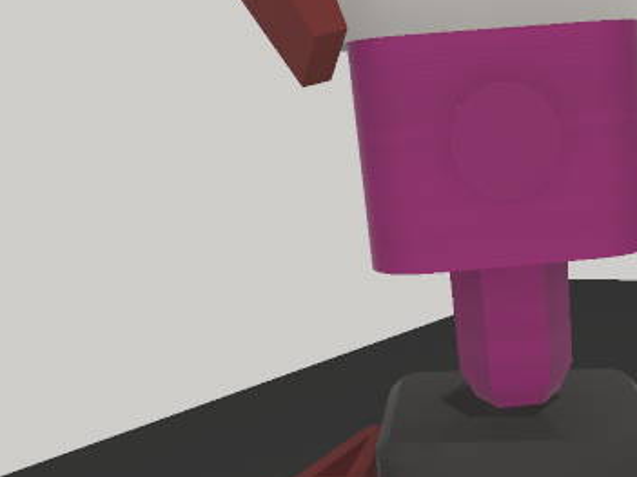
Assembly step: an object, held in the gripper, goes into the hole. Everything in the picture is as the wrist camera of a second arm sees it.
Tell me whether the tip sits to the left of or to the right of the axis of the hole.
Right
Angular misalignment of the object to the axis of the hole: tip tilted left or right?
Right
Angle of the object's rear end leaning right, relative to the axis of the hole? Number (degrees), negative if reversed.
-4
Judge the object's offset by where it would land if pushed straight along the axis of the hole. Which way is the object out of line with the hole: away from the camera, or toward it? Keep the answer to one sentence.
It is out of line toward the camera.
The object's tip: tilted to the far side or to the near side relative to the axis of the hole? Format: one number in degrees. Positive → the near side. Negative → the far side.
-1
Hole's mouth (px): [499, 397]
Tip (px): [518, 392]
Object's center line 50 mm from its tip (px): [491, 43]
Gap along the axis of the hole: 3 mm
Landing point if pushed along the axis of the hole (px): [518, 411]
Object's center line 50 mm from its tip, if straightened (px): [519, 42]
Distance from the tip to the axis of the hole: 8 mm
